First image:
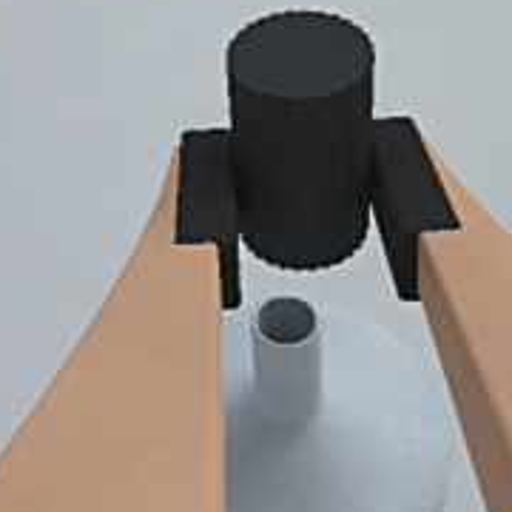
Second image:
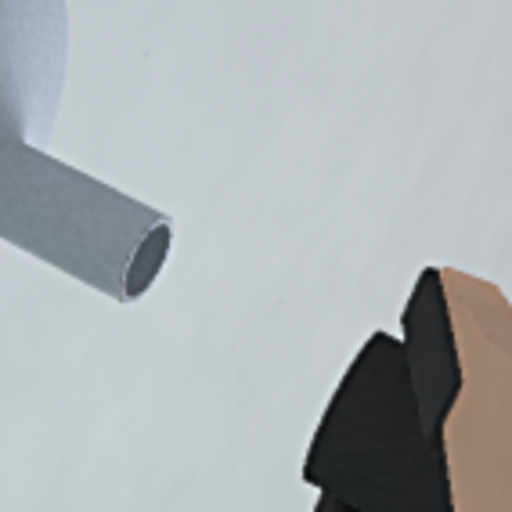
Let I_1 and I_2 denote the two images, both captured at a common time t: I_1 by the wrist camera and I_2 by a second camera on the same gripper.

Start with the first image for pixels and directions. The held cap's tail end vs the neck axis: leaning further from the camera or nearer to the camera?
Further

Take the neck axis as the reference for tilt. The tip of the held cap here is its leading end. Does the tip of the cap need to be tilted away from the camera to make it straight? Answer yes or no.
yes

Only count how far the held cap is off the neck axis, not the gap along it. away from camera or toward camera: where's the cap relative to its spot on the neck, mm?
toward camera, 4 mm

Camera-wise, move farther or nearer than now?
Farther

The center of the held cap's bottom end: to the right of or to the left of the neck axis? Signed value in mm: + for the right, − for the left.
3

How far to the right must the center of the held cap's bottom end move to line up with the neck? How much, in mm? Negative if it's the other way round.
-3

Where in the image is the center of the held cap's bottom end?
(302, 223)

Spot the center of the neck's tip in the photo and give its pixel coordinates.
(286, 320)

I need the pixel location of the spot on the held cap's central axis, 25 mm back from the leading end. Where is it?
(299, 65)

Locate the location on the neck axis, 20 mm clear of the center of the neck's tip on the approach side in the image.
(282, 229)

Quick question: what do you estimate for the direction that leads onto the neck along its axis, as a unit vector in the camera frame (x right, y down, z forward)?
[0.12, 0.70, 0.70]

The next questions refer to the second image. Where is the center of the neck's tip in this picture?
(148, 261)

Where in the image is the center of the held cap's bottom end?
(342, 405)

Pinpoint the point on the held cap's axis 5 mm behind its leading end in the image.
(388, 428)

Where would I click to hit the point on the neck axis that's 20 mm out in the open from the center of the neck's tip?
(313, 347)

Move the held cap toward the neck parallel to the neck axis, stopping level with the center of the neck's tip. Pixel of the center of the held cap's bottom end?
(120, 287)

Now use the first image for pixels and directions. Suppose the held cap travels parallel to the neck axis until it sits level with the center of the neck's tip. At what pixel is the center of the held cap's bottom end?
(305, 345)

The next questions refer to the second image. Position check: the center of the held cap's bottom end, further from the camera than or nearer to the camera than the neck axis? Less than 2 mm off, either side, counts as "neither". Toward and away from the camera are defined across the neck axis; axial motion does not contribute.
Nearer
